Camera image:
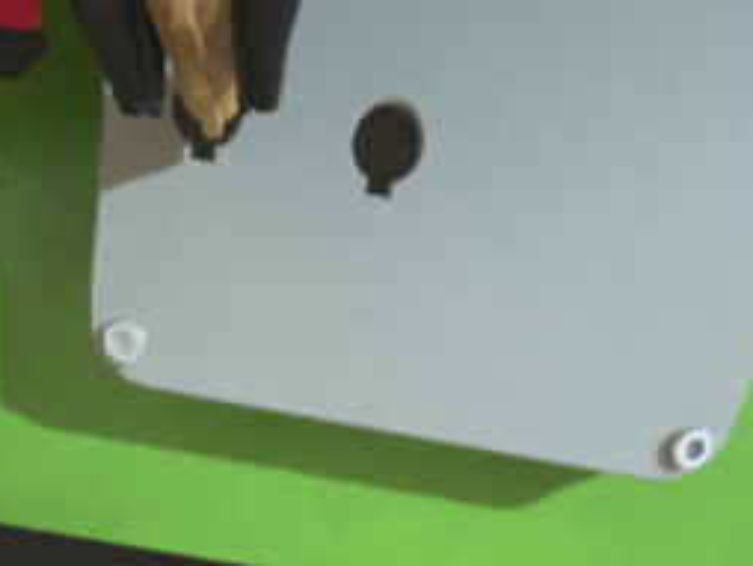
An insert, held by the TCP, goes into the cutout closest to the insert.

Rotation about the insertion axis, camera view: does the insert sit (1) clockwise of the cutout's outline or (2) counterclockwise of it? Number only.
2

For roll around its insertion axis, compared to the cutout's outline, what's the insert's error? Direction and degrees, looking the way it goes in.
Counterclockwise 11°

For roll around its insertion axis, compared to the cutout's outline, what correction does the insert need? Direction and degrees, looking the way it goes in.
Clockwise 11°

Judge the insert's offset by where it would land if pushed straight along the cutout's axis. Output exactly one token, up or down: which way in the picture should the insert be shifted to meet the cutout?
down

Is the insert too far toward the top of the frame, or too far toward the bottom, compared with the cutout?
Too far toward the top

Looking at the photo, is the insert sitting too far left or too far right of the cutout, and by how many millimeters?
Too far right, 1.1 mm

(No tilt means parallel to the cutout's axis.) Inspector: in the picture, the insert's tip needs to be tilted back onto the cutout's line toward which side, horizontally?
Left

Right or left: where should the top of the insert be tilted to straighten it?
right
